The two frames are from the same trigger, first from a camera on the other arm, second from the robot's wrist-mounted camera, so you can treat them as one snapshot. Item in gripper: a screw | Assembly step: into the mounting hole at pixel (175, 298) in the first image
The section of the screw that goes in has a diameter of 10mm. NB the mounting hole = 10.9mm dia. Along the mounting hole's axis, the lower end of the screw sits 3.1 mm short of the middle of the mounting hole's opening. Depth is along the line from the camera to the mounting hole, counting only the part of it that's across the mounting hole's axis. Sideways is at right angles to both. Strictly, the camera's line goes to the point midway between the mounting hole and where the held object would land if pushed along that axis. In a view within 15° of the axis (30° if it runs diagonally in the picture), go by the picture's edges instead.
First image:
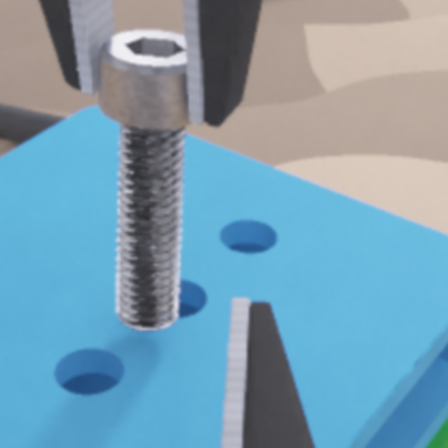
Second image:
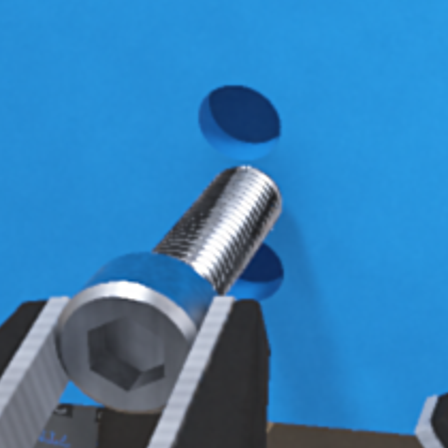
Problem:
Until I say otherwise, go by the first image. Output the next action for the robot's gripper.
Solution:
Swing the screw's tail end 2° to the left and 6° toward the viewer, pivoting on its tip. Move the screw 4.8 mm to the right and 8.5 mm away from the viewer. Then slide it straight in.
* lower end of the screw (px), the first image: (147, 316)
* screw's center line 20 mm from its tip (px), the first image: (150, 207)
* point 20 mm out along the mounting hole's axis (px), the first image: (175, 200)
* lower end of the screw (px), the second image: (246, 198)
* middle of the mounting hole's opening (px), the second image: (239, 123)
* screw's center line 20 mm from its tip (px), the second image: (201, 257)
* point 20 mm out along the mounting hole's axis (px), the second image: (198, 190)
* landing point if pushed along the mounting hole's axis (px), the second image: (252, 188)
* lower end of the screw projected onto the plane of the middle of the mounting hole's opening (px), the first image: (147, 330)

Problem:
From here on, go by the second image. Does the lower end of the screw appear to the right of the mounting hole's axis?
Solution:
yes

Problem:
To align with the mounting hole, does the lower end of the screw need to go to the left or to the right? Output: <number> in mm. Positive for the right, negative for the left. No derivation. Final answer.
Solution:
-5.6
